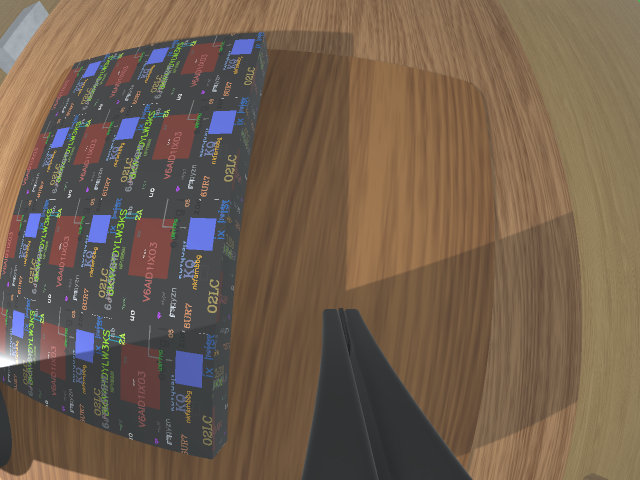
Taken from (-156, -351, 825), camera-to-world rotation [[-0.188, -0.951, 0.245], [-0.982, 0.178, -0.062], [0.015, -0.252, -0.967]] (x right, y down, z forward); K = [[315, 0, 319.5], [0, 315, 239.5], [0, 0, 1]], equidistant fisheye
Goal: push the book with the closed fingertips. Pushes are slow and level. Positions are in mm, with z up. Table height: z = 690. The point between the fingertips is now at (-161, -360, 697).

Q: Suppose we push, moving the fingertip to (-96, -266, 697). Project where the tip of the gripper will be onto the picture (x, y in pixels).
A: (123, 219)

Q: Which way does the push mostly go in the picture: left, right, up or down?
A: left

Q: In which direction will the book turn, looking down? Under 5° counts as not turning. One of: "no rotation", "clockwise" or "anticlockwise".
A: no rotation
